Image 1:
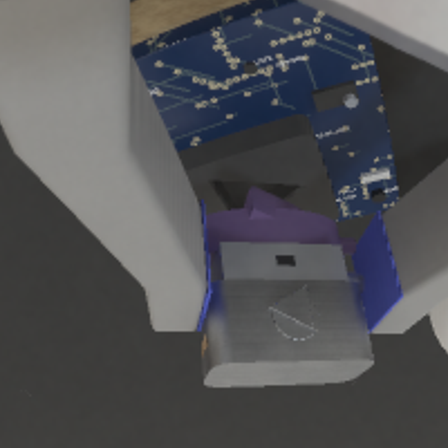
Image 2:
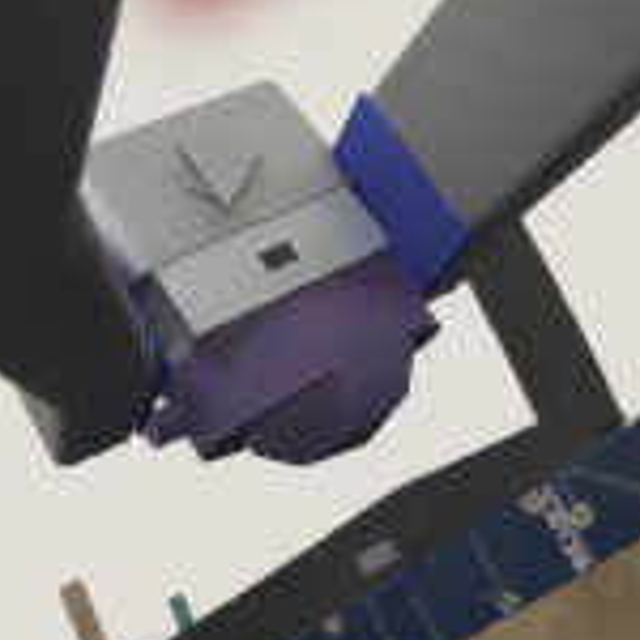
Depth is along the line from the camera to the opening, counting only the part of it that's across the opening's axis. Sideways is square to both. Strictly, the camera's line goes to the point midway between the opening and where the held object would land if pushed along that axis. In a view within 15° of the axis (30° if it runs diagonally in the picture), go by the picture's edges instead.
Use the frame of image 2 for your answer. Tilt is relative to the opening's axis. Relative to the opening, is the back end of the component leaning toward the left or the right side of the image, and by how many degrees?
Toward the left side, 2 degrees
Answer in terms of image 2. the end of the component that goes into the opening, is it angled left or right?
right
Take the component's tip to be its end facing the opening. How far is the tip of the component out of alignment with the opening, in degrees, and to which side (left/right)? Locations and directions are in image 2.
2 degrees, right
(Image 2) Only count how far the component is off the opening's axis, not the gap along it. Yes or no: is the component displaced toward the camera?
Yes
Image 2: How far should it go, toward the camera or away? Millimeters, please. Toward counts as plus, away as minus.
-8.7 mm
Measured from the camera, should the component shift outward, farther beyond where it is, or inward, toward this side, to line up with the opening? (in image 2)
Outward
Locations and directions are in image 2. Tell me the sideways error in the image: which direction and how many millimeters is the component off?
Right, 5.3 mm
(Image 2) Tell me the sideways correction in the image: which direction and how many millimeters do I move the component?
Left, 5.3 mm
